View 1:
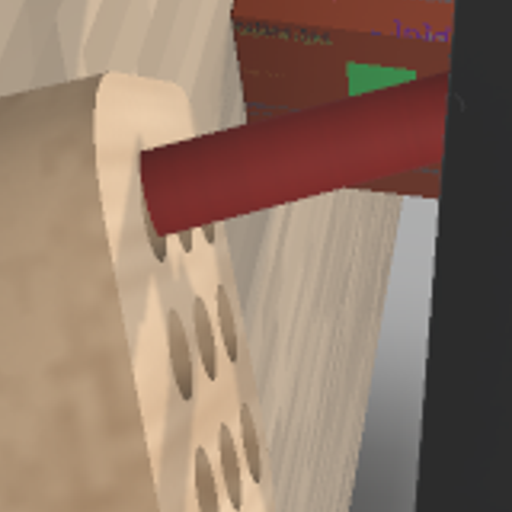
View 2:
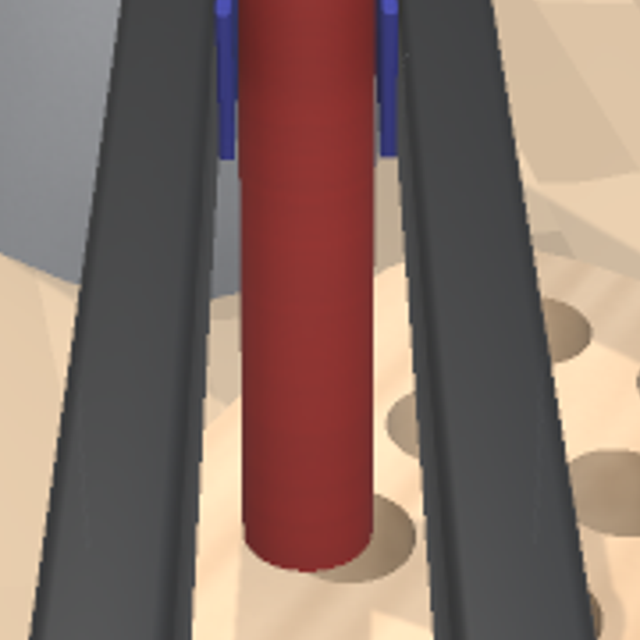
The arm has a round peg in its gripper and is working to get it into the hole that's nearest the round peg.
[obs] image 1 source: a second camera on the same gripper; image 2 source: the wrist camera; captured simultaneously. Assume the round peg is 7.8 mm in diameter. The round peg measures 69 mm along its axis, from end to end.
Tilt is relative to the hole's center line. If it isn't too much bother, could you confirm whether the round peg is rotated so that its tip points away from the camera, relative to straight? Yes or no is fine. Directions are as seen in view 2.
No
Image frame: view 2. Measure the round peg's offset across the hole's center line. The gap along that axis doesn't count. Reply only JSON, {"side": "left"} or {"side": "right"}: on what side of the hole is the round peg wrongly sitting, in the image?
{"side": "left"}
